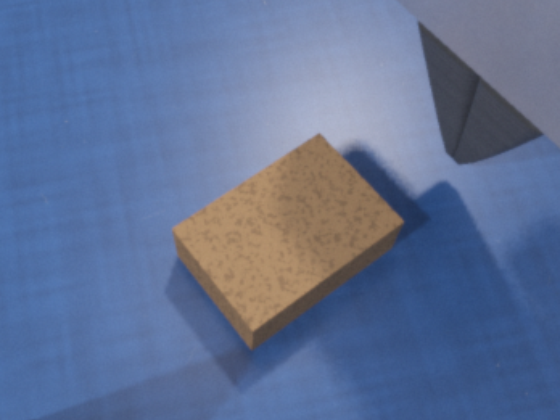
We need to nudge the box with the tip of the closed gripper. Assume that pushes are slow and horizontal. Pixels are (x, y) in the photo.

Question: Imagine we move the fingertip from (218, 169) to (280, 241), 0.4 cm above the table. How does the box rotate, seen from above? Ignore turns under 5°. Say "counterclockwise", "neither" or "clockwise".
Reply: neither
